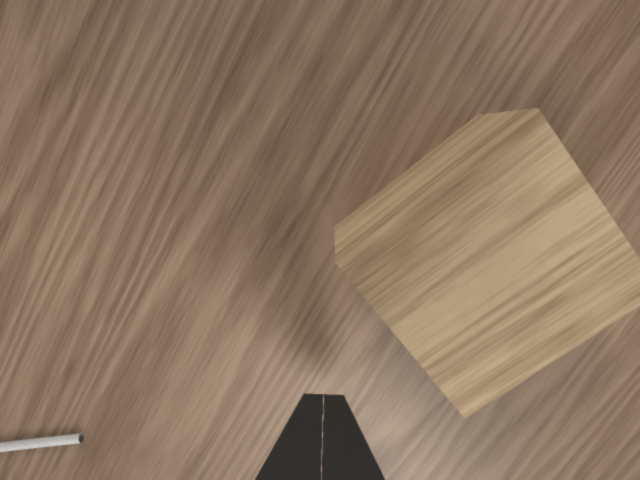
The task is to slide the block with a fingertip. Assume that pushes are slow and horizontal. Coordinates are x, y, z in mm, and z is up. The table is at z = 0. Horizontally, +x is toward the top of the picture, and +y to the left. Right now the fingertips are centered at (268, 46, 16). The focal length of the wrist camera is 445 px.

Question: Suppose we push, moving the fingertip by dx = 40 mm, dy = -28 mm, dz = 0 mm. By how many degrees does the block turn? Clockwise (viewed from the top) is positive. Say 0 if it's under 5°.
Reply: 0

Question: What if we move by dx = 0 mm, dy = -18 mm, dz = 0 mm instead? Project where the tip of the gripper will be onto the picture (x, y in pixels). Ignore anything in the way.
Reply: (383, 414)
